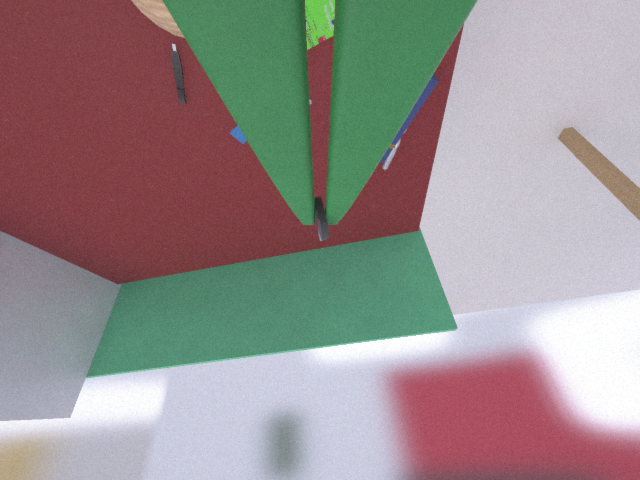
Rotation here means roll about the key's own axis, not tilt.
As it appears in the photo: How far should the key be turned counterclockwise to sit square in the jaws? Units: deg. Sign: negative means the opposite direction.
-12
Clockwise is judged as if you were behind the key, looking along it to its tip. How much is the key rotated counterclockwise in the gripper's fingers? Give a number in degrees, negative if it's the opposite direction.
12
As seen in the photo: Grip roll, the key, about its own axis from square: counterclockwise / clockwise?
Counterclockwise
